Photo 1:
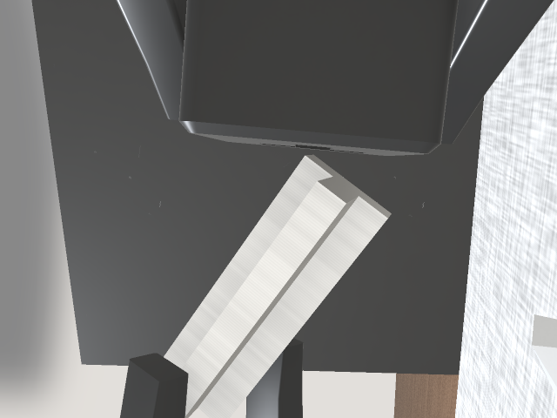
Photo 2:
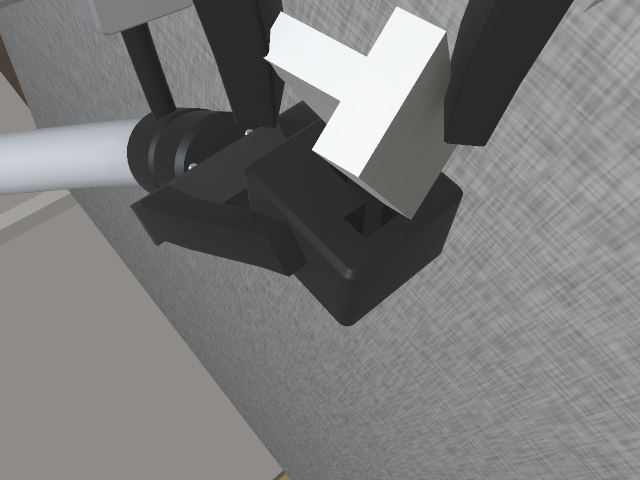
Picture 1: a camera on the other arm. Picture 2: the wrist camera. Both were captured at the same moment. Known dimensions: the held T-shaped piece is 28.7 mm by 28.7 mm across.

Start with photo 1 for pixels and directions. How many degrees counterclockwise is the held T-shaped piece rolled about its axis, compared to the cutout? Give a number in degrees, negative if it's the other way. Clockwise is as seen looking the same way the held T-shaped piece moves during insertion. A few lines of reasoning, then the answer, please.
Across its tip, its midline runs from (300, 155) to (386, 220)
Matched to the cutout, that would run from (298, 156) to (386, 217)
So it's rolled about 14° counterclockwise
So: 14

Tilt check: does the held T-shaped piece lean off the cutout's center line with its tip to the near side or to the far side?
Near side

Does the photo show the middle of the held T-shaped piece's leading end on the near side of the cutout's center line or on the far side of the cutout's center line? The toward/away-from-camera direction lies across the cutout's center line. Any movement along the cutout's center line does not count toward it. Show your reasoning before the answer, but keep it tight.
Photo 1: tip at (342, 187), cutout at (313, 147)
Photo 2: tip at (396, 158), cutout at (367, 185)
Let g be the gap along the axis, d the offset away from photo 1's camera, and s the offset to the right in photo 1
s ≈ 8.8 mm
In photo 1 it looks 9.8 mm out along the axis: 1.0 g + 0.02 d = 9.8
In photo 2 it looks 7.9 mm across the axis (right is positive): 0.78 d + 0.62 s = 7.9
Solving: g = 9.7 mm, d = 3.1 mm
So: Far side

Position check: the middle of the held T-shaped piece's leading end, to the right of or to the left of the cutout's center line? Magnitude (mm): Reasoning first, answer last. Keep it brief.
Tip at (342, 187), cutout at (313, 147)
Gap along the axis ≈ 9.7 mm
Pushed straight in, it lands at (346, 150)
Its miss has a component of 33.6 px right
Scale that way ≈ 3.83 px/mm
Offset = 33.6 / 3.83 = 8.8 mm
So: 8.8 mm right

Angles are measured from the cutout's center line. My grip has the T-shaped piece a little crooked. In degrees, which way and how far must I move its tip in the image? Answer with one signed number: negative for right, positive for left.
30°

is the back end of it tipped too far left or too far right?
left
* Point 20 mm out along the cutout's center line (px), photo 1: (305, 223)
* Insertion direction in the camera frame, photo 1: [0.09, -0.99, -0.11]
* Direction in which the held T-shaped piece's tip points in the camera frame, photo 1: [0.56, -0.78, -0.28]
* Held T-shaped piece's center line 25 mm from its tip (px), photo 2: (384, 141)
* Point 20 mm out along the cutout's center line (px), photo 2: (373, 146)
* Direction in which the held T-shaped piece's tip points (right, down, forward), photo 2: [0.25, 0.05, 0.97]
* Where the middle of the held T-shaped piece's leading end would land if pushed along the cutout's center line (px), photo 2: (393, 177)

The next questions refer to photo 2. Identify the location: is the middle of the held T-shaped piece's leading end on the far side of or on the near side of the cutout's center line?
Far side

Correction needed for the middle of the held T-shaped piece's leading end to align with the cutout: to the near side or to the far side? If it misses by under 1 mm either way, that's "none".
Near side
